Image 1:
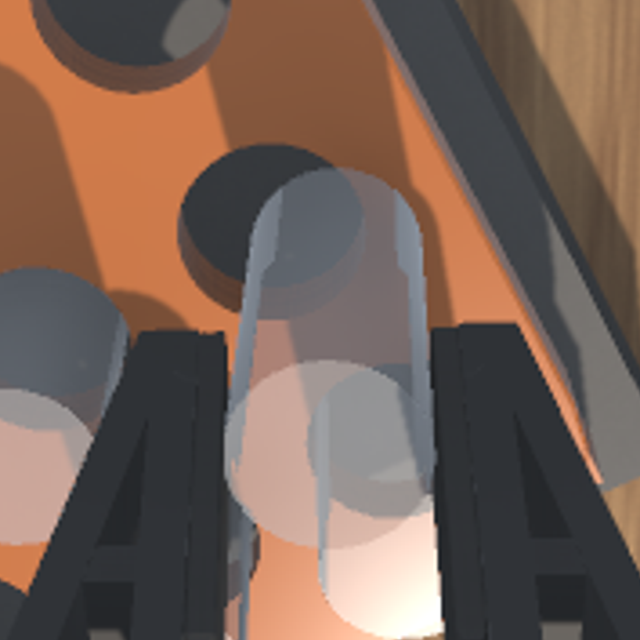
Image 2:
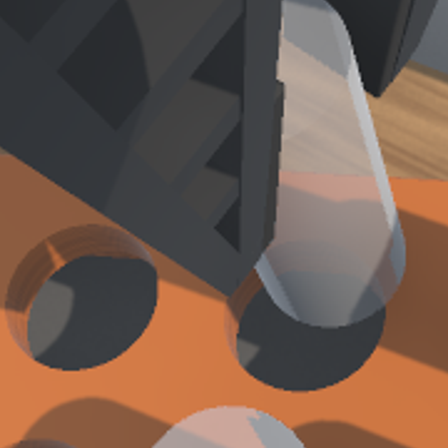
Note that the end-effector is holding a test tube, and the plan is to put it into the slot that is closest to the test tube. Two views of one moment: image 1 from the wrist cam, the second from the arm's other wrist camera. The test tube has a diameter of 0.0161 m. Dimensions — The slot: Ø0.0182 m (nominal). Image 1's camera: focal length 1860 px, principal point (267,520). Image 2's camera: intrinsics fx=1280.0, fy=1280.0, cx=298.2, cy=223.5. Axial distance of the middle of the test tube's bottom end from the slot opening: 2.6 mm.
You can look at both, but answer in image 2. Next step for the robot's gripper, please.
Tilt the test tube's tail end 2.4 degrees right, pivoting on its tip. Shift the test tube 5.1 mm left and 3.6 mm towards the camera. Then guide it straight in.
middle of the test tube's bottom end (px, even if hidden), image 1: (336,246)
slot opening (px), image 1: (271,234)
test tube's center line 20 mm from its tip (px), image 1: (333,336)
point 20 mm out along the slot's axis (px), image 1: (268,327)
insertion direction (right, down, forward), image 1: [0.02, -0.53, 0.85]
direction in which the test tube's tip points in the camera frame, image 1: [0.05, -0.51, 0.86]
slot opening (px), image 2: (303,313)
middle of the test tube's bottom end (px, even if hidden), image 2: (334,262)
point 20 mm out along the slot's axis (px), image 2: (275,237)
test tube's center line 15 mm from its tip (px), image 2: (310,203)
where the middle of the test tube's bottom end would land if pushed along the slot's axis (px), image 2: (337,271)
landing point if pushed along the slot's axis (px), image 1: (336,235)
